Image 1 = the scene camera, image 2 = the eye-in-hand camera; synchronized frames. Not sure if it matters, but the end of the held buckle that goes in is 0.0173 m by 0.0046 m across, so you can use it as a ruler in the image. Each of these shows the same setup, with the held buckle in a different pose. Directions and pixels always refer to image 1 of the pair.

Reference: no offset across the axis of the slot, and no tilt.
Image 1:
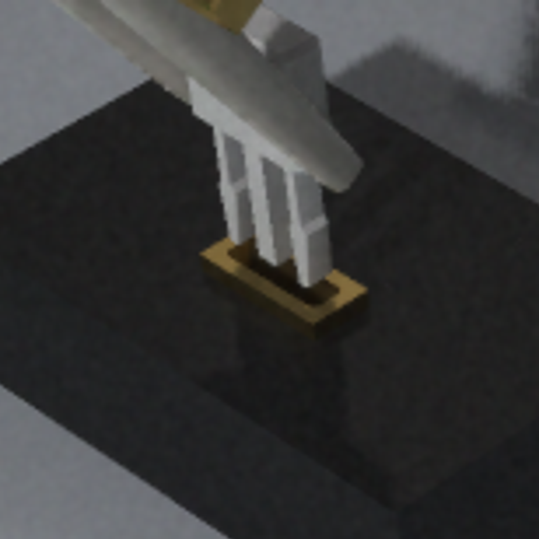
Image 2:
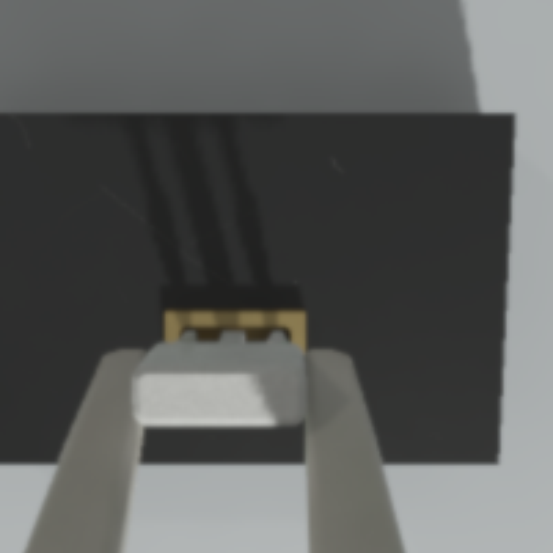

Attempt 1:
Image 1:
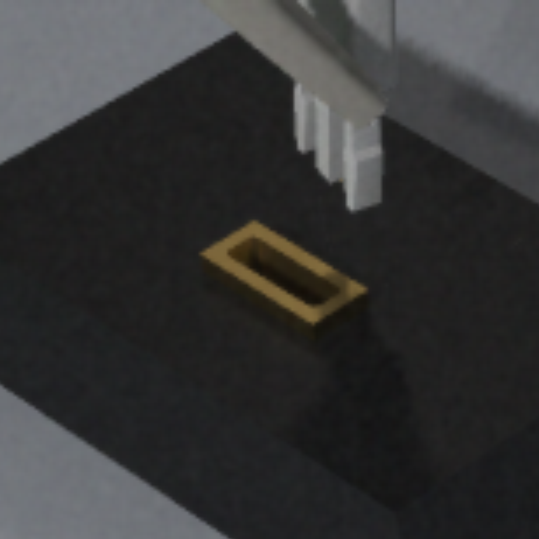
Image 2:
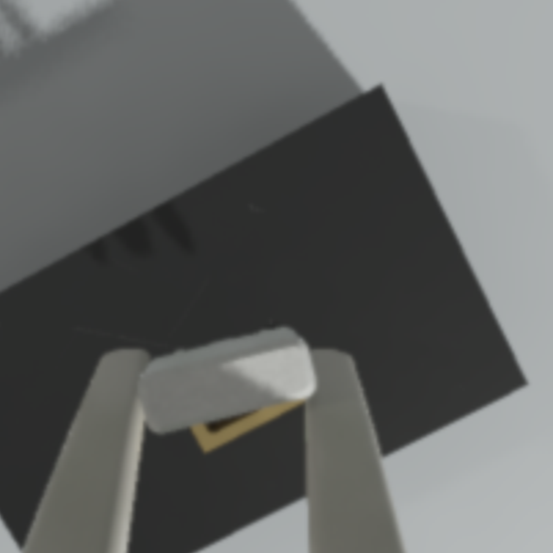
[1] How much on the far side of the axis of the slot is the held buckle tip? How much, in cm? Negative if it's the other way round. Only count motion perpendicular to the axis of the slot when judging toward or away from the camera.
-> 0.48
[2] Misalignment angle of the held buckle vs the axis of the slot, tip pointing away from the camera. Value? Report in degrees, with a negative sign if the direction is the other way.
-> 3
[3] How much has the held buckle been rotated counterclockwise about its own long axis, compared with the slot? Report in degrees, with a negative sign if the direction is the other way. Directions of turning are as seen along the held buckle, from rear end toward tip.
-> -14
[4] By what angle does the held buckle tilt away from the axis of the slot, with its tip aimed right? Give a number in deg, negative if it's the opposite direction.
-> -5
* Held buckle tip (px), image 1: (339, 173)
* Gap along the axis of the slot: 1.15 cm

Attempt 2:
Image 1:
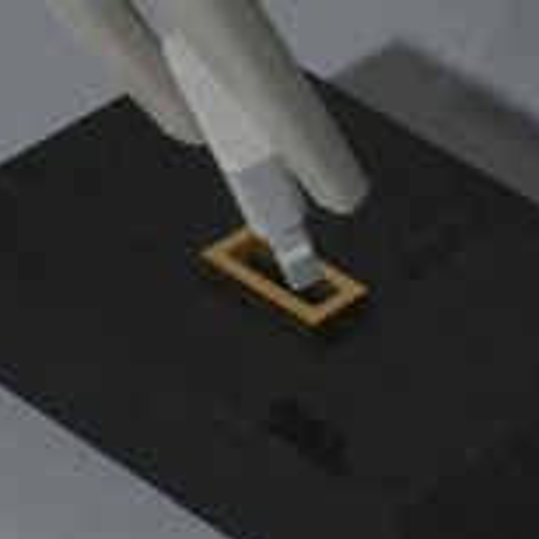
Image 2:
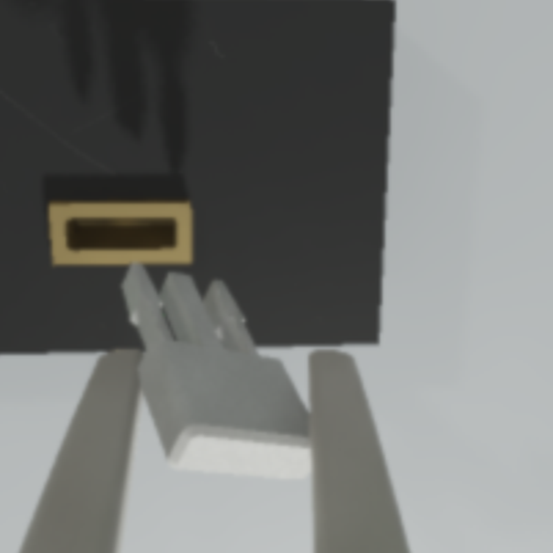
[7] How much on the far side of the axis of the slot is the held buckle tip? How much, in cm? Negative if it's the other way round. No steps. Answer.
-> -0.96
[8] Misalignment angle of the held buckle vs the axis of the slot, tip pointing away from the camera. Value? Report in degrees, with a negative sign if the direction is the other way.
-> 24
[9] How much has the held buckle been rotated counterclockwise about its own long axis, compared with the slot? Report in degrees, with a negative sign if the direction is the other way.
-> -22
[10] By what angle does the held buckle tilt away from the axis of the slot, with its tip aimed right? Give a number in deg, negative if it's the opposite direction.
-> 8
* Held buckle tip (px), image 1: (285, 237)
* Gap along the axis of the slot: 1.29 cm
